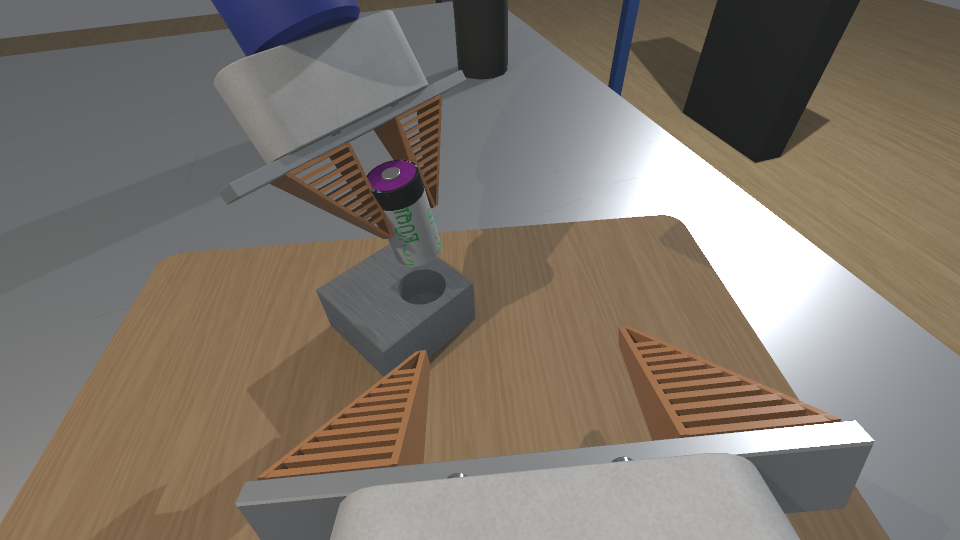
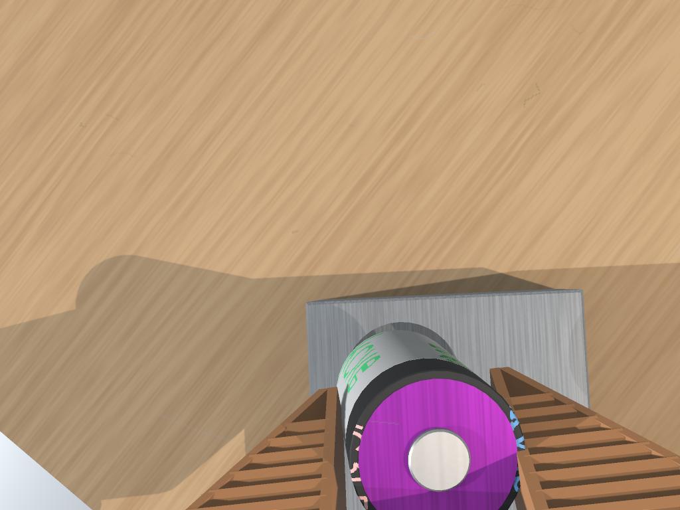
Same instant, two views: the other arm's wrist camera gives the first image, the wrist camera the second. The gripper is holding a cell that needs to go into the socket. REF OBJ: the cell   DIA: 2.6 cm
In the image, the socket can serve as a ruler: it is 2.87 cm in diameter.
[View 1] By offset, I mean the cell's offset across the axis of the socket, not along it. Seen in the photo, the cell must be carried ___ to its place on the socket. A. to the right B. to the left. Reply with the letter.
B
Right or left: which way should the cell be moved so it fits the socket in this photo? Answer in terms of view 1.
left
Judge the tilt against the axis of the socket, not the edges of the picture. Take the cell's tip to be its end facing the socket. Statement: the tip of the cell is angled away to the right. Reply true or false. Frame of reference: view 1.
true
